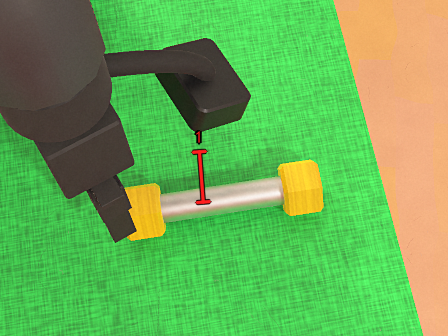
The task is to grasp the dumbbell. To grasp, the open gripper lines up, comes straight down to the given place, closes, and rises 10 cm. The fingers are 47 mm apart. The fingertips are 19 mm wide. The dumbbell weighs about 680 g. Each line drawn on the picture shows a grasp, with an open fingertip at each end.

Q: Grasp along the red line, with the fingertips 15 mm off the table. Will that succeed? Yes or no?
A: No
